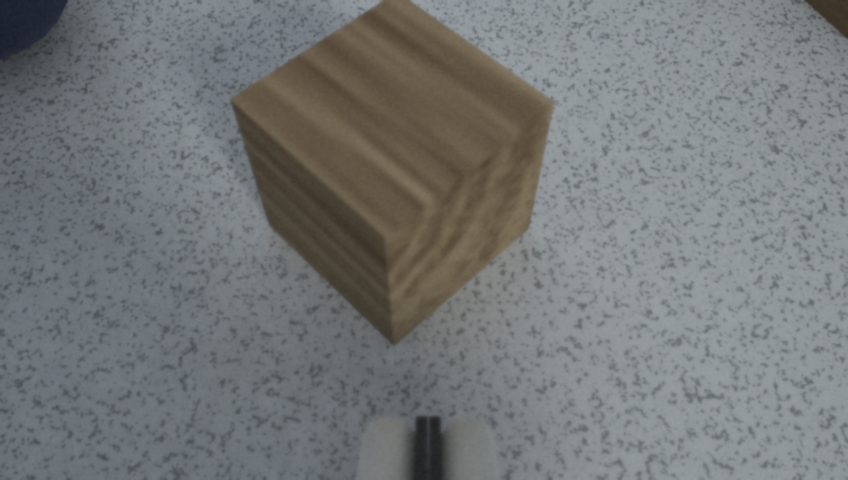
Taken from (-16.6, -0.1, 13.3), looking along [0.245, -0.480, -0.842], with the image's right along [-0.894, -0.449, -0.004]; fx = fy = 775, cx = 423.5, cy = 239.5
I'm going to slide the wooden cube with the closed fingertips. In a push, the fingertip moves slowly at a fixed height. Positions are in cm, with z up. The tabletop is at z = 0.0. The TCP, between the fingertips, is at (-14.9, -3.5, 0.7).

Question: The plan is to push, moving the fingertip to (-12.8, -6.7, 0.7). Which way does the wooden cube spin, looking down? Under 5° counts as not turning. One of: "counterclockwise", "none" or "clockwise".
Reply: clockwise

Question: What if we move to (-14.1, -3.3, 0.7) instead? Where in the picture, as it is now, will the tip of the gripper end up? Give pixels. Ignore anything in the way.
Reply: (380, 452)
